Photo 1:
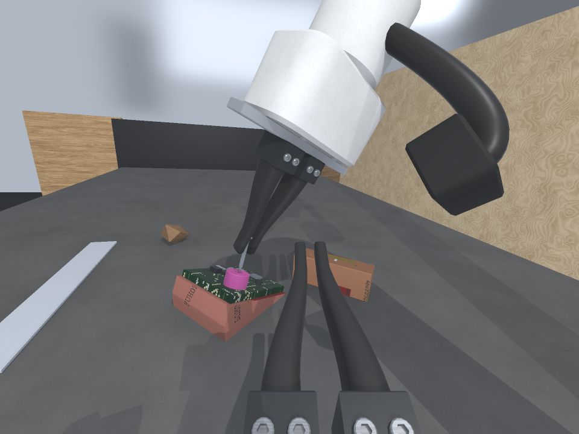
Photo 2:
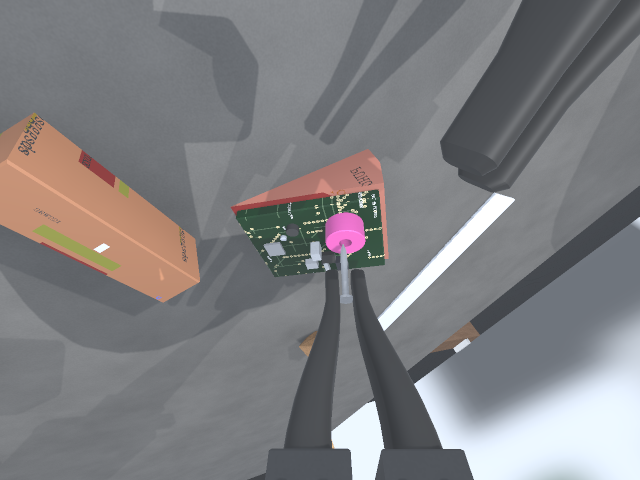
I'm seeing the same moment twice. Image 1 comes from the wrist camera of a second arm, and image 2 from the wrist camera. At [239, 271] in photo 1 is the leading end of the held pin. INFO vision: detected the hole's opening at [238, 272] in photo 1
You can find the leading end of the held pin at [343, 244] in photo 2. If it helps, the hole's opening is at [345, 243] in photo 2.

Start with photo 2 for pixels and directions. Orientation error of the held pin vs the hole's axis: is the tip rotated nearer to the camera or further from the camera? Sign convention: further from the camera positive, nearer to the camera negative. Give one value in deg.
0
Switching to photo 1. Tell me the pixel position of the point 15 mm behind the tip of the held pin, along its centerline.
[244, 252]
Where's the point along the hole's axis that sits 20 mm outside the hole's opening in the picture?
[245, 246]
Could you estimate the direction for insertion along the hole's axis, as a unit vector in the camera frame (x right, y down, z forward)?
[-0.26, 0.97, 0.00]
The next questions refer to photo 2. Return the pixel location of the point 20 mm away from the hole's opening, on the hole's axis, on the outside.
[347, 282]
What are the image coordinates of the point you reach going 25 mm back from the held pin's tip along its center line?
[345, 294]
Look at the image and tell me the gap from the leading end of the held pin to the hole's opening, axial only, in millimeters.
0.2 mm
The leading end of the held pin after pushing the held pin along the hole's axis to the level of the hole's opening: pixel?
[343, 243]
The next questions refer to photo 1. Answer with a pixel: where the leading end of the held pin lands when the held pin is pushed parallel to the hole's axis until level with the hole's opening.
[239, 271]
